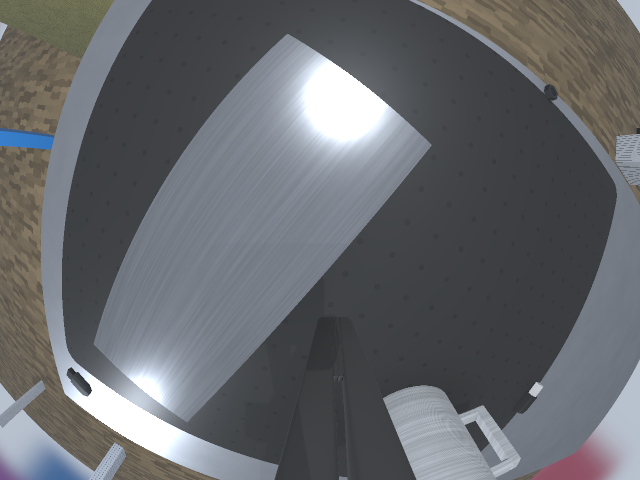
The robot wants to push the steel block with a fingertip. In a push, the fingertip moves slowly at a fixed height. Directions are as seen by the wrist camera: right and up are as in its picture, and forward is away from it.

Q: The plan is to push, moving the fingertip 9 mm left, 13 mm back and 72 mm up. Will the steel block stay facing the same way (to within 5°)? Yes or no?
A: No

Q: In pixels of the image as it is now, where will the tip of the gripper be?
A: (315, 169)

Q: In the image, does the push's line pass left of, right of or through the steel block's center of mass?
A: Right of it
